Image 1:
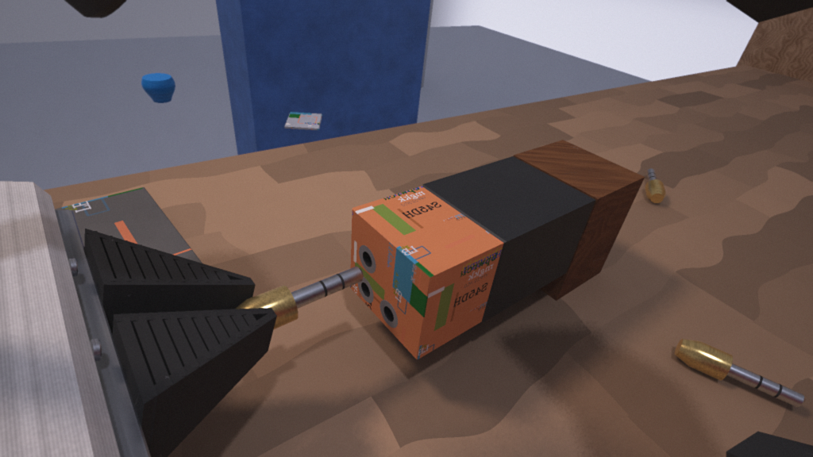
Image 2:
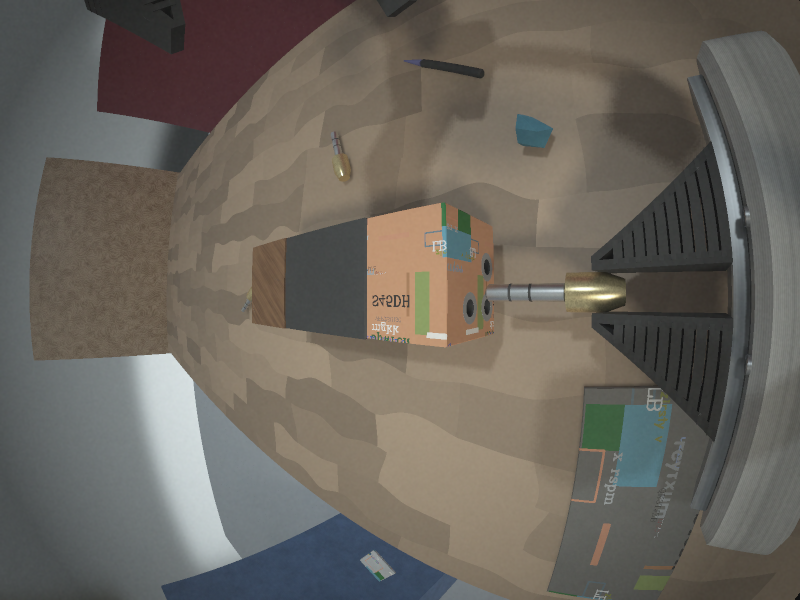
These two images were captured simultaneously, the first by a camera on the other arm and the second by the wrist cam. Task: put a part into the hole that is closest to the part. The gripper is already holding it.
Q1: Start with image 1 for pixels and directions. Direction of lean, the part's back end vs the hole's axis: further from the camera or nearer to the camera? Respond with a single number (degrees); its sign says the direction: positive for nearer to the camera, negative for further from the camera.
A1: 0

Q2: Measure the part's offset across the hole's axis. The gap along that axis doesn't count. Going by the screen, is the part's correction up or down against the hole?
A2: The correction is up on the screen.

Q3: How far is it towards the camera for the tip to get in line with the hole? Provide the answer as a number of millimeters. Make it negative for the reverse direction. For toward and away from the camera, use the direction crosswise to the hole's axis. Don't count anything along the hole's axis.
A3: -4.1

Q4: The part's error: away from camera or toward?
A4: Toward the camera.
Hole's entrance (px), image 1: (367, 259)
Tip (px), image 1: (360, 273)
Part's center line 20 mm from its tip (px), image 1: (314, 292)
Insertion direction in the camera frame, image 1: [0.78, -0.30, 0.54]
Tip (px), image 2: (487, 292)
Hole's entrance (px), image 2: (470, 308)
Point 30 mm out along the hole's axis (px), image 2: (547, 309)
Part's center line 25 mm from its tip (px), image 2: (553, 292)
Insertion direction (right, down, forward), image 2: [-0.77, 0.00, 0.64]
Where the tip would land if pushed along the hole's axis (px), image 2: (470, 292)
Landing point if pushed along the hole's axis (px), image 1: (375, 266)
